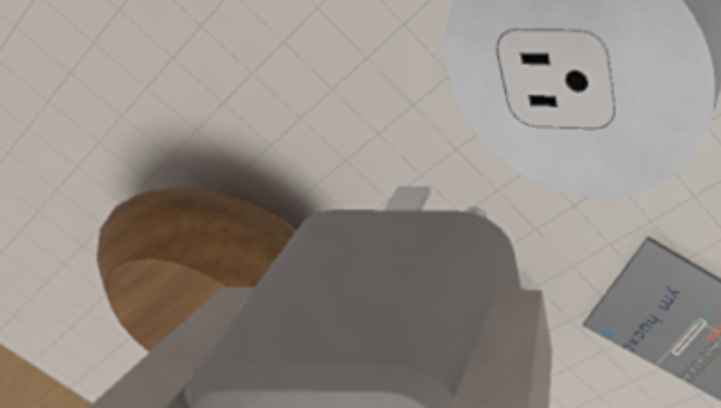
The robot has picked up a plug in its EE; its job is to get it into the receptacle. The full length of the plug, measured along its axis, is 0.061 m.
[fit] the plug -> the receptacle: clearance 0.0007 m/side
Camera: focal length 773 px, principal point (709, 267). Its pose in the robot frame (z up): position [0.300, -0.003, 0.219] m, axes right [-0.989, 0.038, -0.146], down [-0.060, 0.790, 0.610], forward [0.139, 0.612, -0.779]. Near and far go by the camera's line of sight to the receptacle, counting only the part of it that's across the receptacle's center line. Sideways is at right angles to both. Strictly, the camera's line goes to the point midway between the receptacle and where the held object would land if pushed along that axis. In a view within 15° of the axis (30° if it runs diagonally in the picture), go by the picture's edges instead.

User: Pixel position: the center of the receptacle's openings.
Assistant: (556, 80)

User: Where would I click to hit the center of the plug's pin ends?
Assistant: (447, 214)

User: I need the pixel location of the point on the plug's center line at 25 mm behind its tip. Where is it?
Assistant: (409, 292)

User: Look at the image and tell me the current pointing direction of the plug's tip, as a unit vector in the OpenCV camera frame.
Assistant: [0.01, -0.62, 0.79]

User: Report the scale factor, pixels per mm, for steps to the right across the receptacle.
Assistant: 3.7

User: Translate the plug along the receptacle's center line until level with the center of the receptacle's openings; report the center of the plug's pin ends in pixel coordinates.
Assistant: (554, 68)

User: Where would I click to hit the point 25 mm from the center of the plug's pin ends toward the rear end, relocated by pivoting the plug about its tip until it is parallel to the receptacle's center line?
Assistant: (390, 291)

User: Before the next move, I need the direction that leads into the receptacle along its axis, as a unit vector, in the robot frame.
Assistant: [0.00, 0.00, -1.00]

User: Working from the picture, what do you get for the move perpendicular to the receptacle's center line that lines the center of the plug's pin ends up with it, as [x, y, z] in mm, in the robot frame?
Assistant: [0.1, 3.6, 0.0]

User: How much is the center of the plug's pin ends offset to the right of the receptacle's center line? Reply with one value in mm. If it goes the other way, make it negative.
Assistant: -2.3

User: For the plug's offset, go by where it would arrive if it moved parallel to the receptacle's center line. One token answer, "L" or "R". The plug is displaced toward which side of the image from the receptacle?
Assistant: L
